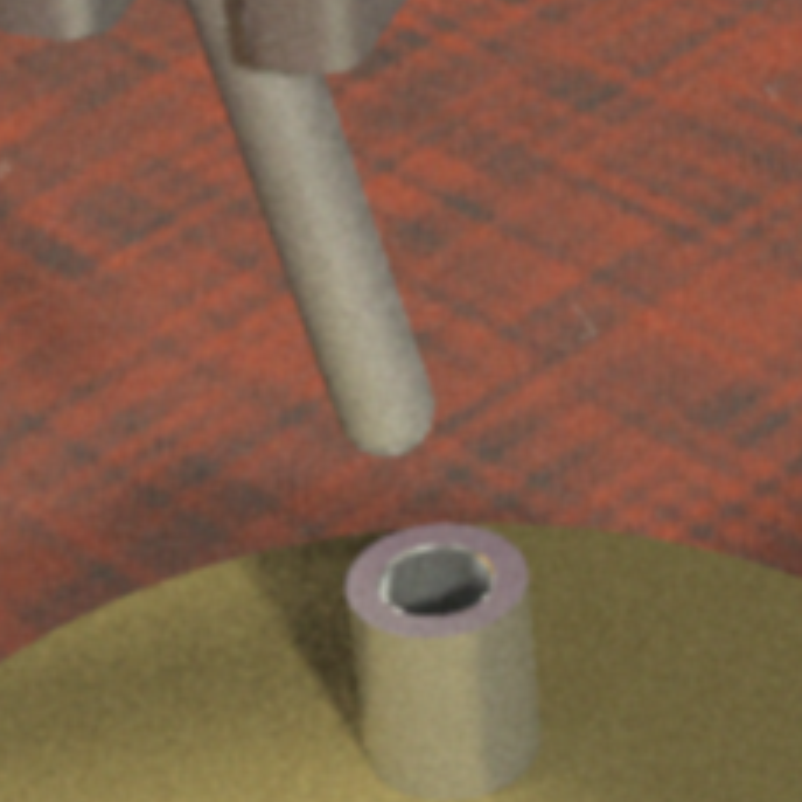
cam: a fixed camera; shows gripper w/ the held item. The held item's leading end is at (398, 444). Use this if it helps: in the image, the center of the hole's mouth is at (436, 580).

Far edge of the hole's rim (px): (432, 546)
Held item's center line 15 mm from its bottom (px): (327, 244)
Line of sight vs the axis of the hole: 51.7 degrees
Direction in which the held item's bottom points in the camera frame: [0.30, 0.71, 0.64]
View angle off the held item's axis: 54.1 degrees
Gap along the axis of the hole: 9 mm
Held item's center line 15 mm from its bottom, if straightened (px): (375, 234)
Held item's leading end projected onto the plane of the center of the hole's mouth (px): (410, 562)
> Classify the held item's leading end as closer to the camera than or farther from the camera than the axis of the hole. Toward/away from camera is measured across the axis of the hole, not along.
Farther
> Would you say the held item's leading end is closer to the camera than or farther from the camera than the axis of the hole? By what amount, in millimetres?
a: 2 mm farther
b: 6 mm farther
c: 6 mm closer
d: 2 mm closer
a
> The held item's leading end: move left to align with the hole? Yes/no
No
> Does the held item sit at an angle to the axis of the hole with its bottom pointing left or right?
Right
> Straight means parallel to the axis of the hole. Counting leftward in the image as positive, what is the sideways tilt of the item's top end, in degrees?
10.8°
